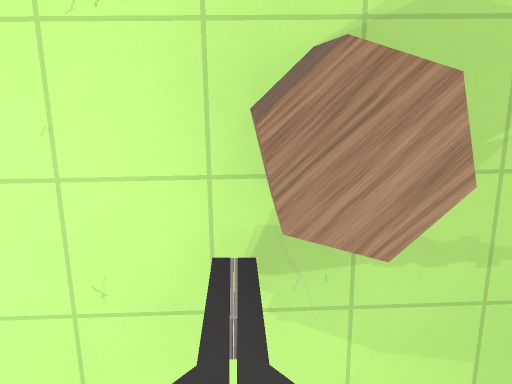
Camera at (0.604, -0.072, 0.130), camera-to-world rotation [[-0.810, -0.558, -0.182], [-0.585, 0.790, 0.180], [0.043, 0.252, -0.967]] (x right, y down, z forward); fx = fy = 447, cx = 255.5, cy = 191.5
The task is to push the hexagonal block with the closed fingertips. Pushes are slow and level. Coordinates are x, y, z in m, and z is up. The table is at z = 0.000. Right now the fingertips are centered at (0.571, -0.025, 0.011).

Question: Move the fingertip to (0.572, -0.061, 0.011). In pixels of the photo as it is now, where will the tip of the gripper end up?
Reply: (308, 180)

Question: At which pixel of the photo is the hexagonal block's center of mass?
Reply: (347, 142)

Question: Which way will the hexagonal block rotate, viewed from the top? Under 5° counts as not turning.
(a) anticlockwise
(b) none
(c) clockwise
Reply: b
